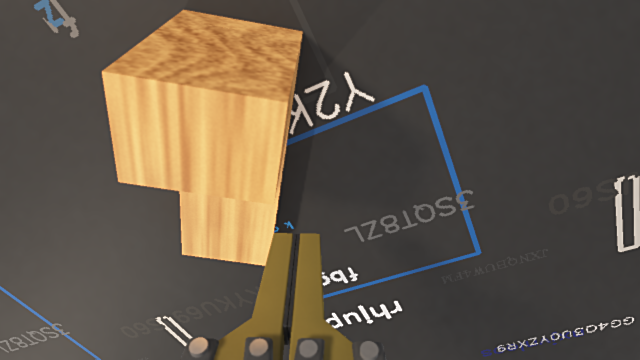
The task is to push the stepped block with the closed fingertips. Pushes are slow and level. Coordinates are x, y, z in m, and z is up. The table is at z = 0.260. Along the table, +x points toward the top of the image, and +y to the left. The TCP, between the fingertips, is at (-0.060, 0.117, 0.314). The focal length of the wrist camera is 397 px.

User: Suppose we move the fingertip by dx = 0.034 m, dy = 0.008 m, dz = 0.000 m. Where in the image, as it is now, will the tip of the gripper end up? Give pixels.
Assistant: (266, 161)

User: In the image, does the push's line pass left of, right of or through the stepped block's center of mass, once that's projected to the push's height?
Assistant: Right of it

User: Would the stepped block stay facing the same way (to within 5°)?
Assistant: No

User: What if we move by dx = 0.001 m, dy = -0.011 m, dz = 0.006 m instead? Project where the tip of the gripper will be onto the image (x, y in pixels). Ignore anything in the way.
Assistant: (329, 253)
